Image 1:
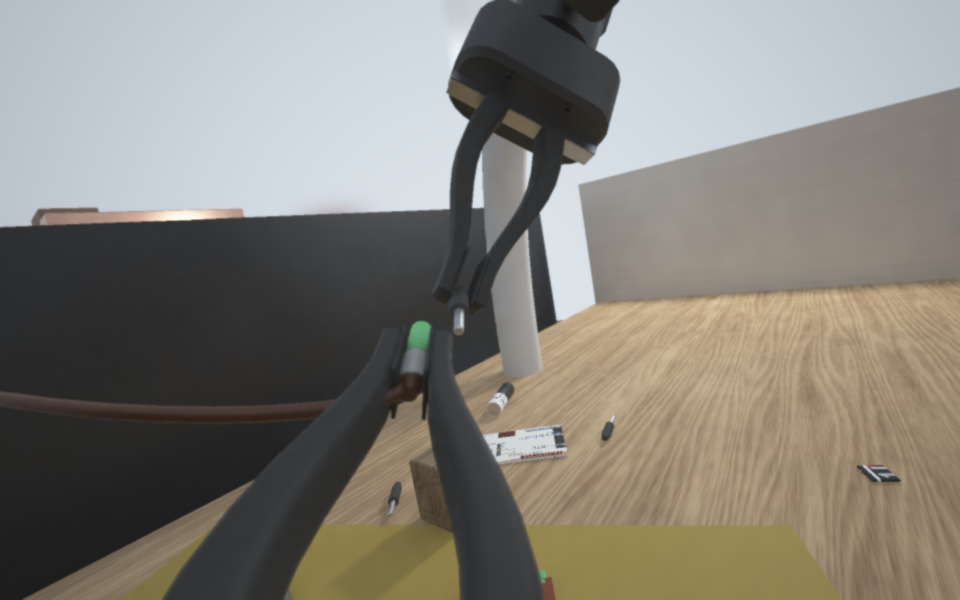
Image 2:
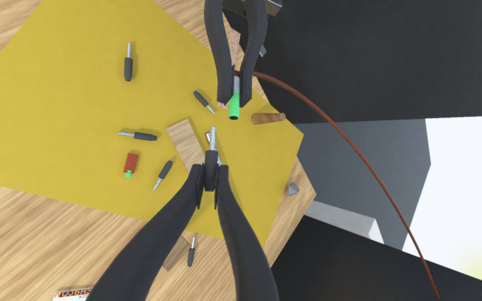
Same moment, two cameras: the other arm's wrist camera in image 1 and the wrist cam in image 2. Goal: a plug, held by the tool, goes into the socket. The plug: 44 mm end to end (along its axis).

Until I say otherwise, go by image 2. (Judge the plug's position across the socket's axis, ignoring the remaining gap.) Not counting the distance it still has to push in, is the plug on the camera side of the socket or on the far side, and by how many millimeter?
On the camera side, 0.8 mm.
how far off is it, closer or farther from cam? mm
closer, 0.8 mm
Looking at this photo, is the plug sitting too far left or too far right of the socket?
It's sitting too far left.
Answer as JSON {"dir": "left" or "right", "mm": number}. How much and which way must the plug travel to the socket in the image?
{"dir": "right", "mm": 14.0}
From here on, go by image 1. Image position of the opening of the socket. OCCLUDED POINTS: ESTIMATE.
[421, 330]
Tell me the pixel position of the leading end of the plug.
[458, 331]
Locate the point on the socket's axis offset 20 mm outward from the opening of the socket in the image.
[426, 307]
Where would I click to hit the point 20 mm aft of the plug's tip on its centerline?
[459, 309]
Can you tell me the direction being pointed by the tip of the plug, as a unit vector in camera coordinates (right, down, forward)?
[0.05, 0.38, -0.92]
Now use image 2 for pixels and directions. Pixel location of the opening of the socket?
[233, 117]
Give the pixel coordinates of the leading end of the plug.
[213, 127]
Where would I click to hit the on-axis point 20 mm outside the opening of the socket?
[233, 144]
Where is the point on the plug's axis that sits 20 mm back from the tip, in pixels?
[211, 154]
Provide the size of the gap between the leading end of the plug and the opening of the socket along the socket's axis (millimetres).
8.2
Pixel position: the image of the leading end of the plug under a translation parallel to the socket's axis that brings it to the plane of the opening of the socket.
[214, 116]
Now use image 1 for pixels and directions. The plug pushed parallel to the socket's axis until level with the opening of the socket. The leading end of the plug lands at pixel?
[458, 341]
